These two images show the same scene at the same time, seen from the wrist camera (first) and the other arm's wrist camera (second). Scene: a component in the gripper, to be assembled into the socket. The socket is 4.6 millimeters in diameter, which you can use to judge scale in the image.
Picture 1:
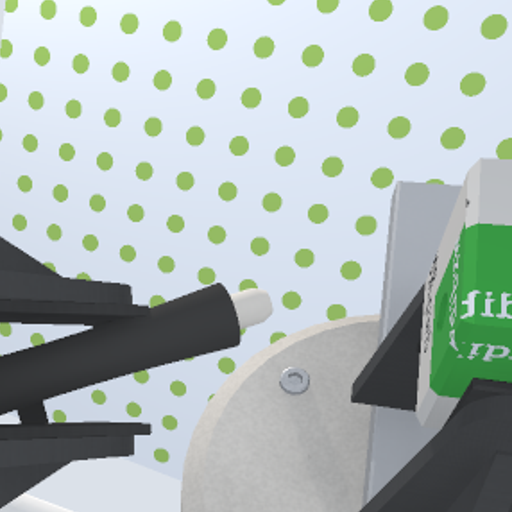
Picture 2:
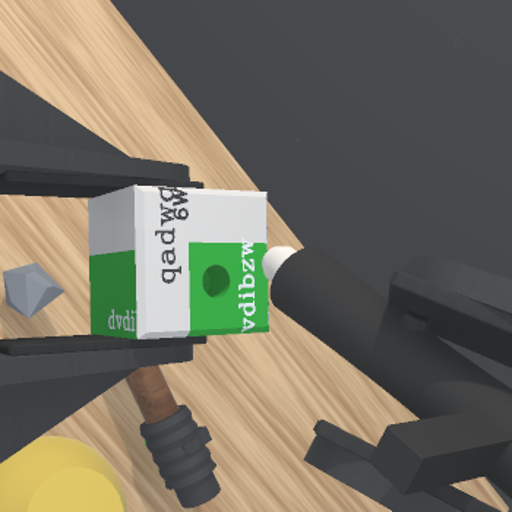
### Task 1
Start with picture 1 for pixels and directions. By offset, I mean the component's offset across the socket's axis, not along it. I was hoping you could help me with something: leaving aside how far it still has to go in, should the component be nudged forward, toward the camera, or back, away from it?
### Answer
forward
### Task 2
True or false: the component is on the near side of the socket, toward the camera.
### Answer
False
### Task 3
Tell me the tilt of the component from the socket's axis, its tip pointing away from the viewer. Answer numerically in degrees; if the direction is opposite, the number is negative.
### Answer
20
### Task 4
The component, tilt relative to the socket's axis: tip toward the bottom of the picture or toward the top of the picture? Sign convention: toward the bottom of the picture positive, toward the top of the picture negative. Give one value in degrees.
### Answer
-23
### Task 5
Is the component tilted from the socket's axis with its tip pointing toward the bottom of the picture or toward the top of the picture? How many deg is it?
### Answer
23 degrees up
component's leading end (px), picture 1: [267, 302]
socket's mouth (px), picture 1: [442, 313]
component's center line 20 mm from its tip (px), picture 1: [105, 352]
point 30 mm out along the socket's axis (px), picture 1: [159, 284]
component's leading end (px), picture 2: [273, 258]
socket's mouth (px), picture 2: [216, 281]
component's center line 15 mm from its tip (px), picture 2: [367, 330]
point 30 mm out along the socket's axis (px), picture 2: [390, 275]
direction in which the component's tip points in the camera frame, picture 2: [-0.41, -0.50, 0.76]
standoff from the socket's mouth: 17.9 mm
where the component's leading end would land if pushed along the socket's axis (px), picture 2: [187, 264]
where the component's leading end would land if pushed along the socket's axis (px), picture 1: [433, 319]
